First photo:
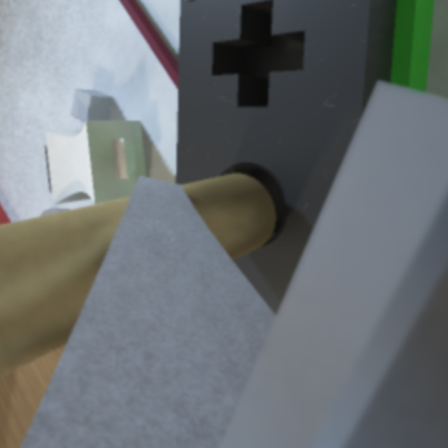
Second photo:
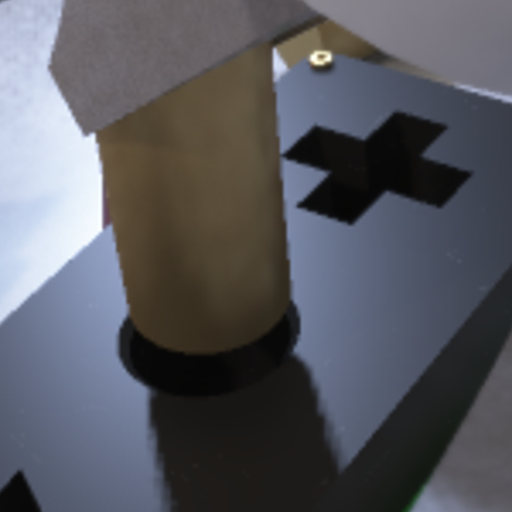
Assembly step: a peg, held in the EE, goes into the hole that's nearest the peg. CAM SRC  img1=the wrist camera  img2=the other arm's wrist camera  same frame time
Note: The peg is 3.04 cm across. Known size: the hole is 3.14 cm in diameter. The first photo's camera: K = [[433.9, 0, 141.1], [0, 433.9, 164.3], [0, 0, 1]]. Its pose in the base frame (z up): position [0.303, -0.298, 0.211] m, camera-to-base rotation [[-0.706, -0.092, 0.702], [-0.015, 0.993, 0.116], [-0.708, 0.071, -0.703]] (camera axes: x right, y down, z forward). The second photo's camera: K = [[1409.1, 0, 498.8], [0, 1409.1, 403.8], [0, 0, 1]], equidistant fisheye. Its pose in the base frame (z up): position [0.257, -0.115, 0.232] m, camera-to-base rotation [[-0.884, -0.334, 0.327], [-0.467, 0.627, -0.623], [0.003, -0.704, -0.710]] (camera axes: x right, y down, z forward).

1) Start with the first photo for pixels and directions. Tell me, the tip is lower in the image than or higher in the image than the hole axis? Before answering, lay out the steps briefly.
Tip at (238, 212), hole at (247, 204)
Gap along the axis ≈ 11.3 mm
Pushed straight in, it lands at (253, 208)
Its miss has a component of 4.8 px toward the bottom of the picture
Scale that way ≈ 2.46 px/mm
Offset = 4.8 / 2.46 = 2.0 mm
Answer: lower

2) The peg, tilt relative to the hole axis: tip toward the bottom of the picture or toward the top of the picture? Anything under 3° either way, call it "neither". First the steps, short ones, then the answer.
Tip at (238, 212)
50 mm back along its center line: (156, 241)
If it were straight, that would be at (150, 236)
The difference has a component of 6.6 px toward the bottom of the picture
At about 3.29 px/mm, that's 6.6 / 3.29 = 2.0 mm
Its back end leans asin(2.0 / 50) = 2° that way, so its tip points toward the top of the picture
Answer: neither

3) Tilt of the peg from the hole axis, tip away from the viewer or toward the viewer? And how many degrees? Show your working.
If it were straight, the peg would be seen about 34° from end-on
It's seen about 32° from end-on
Its back end leans 34 - 32 = 2° toward the viewer, so its tip points away from the viewer
Answer: 2° away
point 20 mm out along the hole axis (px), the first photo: (219, 211)
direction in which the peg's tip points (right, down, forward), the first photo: [0.67, -0.10, 0.74]
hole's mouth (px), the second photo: (208, 331)
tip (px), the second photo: (209, 294)
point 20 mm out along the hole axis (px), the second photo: (193, 249)
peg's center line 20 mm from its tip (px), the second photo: (197, 210)
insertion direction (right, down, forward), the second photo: [0.00, 0.70, 0.71]
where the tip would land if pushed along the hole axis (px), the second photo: (217, 339)

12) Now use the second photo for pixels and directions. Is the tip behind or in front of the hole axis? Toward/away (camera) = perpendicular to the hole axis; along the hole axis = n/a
in front

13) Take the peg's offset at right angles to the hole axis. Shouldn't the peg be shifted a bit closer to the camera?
No
